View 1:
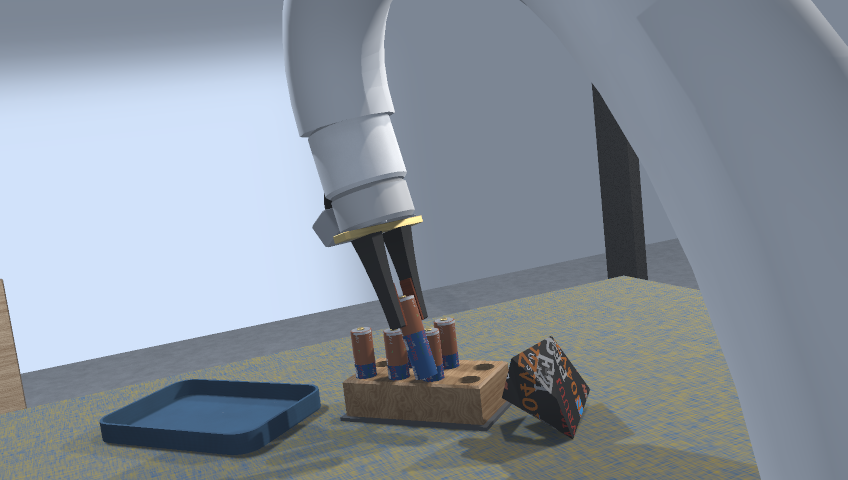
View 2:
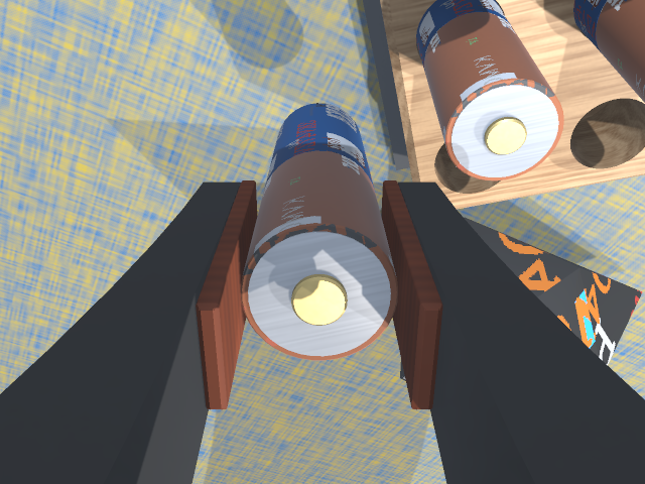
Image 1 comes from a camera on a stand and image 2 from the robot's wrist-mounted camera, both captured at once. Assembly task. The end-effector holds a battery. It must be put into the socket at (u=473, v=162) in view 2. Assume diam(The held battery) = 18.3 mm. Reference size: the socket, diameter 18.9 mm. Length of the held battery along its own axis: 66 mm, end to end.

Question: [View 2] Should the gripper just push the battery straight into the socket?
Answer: No. Tilt the battery's back end 4° to the left and 15° further from the camera, pivoting on its tip. Move the battery 33.8 mm to the right and 20.3 mm further from the camera. Then push it straight in.
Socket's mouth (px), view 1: (469, 379)
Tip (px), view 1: (427, 376)
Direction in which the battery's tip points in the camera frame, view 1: [0.30, 0.95, -0.05]
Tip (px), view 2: (319, 145)
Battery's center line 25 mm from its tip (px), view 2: (319, 183)
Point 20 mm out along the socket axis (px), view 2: (489, 211)
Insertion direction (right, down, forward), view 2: [0.02, -0.64, 0.76]
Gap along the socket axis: 13.0 mm
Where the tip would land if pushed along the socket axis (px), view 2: (320, 116)
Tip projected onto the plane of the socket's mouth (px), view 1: (428, 392)
